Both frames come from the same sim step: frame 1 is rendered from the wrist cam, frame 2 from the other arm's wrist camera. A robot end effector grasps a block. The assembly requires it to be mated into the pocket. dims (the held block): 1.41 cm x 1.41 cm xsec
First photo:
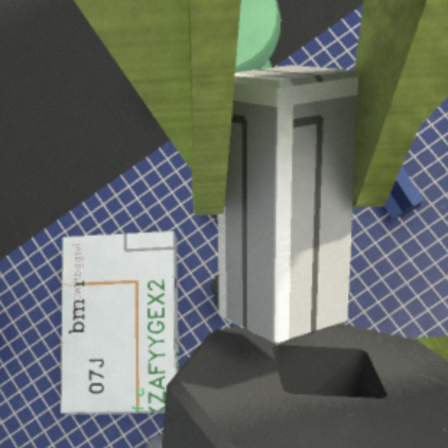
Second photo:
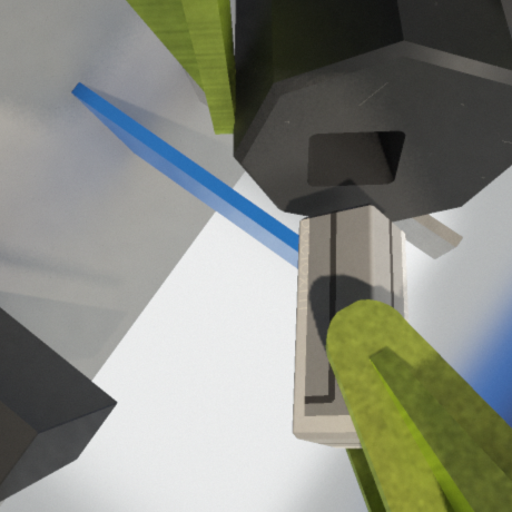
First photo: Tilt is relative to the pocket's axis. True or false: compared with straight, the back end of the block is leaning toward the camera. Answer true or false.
false

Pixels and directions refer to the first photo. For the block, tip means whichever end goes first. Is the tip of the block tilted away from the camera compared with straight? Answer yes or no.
no

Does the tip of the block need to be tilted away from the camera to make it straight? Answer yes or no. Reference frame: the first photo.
yes

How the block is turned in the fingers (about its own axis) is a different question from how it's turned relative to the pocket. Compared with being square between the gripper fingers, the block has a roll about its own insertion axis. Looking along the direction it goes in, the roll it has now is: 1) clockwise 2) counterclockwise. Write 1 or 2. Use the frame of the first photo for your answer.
2

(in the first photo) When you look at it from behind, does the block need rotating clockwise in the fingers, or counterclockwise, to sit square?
clockwise

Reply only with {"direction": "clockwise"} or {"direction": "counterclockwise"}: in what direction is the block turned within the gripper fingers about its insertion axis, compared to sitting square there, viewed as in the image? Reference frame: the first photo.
{"direction": "counterclockwise"}

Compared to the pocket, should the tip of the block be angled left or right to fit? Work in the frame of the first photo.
Left.

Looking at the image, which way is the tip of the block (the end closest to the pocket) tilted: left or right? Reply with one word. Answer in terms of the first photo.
right

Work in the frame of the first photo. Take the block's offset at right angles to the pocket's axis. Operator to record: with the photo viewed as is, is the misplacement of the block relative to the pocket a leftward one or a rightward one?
Leftward

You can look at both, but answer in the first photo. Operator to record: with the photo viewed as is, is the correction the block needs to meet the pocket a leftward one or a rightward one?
Rightward

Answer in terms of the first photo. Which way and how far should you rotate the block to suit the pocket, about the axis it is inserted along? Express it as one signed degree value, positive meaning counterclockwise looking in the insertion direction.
-32°

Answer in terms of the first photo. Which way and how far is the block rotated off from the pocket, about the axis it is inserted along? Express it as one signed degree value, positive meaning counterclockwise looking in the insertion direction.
+32°

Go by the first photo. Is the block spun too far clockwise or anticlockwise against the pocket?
anticlockwise
